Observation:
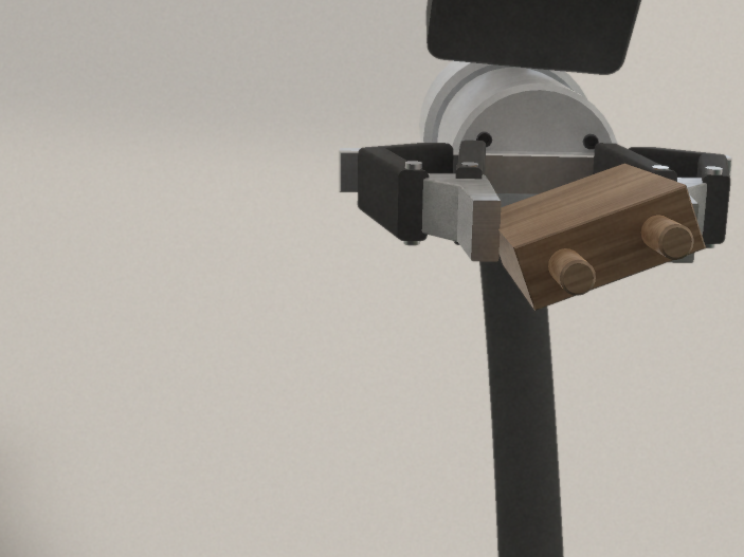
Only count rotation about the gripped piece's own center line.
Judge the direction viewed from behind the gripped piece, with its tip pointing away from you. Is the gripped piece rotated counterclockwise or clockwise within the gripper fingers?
clockwise
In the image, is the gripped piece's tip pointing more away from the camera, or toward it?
toward
